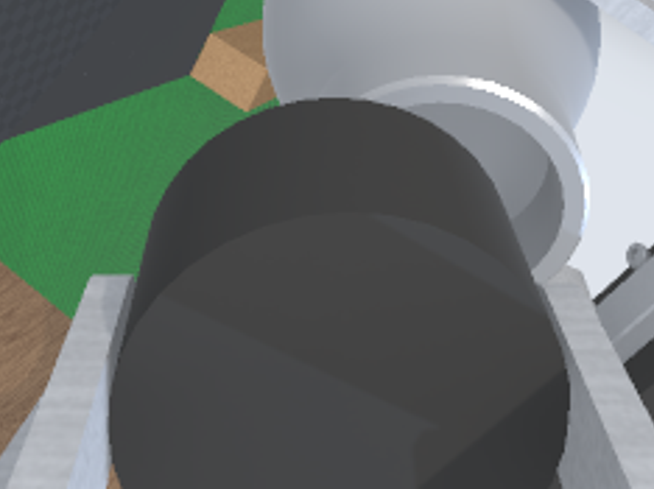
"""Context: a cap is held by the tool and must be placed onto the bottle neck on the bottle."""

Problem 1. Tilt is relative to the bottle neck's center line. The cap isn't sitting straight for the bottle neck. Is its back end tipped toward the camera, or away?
Toward
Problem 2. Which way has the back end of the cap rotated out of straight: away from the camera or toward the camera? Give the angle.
Toward the camera, 7°
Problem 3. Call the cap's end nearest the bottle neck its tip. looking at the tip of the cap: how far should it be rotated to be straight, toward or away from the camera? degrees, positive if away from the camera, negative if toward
-7°
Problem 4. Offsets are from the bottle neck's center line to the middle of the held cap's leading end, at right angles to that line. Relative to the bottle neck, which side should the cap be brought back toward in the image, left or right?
Right
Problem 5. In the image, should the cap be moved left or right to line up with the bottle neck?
Right
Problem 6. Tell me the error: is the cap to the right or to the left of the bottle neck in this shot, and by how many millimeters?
To the left, 13.8 millimeters
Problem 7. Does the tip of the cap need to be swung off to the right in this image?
Yes.
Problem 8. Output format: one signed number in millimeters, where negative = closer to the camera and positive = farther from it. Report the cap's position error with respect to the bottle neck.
-1.4
